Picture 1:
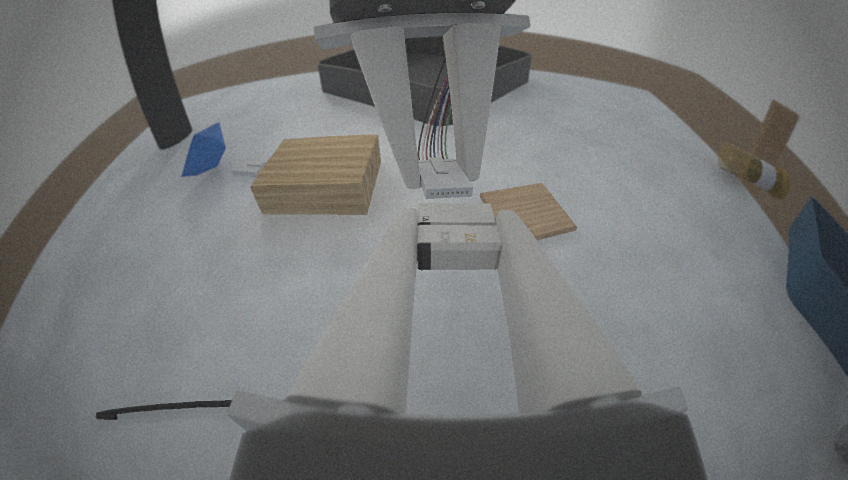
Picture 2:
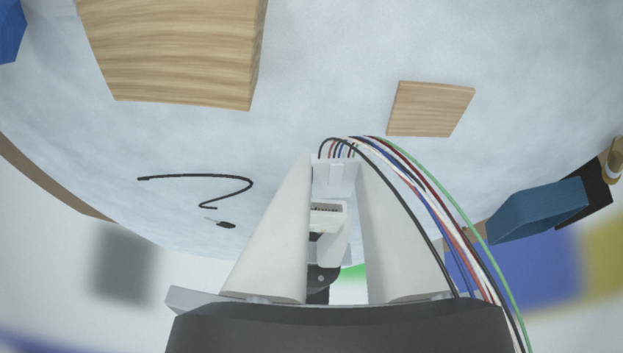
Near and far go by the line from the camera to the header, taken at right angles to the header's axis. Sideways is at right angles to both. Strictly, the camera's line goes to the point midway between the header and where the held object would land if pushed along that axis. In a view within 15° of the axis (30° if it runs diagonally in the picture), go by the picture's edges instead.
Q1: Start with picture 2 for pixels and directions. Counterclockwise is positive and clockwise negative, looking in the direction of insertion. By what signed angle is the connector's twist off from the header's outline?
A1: +2°
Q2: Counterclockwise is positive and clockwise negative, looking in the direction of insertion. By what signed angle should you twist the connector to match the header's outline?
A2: -2°
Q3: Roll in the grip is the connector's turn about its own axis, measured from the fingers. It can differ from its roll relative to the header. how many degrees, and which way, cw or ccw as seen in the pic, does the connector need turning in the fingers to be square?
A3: 5° cw
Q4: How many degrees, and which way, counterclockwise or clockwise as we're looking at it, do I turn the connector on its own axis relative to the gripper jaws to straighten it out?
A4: 5 degrees clockwise
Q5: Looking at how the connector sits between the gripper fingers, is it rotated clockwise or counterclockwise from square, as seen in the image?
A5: Counterclockwise
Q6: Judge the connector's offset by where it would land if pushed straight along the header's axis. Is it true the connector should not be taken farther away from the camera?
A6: No
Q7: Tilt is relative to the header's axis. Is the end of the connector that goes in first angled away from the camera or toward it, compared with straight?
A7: away
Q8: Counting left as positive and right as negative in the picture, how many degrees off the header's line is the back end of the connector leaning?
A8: 10°
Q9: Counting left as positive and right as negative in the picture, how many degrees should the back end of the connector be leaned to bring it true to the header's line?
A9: -10°
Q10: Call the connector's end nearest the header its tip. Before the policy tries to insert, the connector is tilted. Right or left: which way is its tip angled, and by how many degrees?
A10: Right, 10 degrees
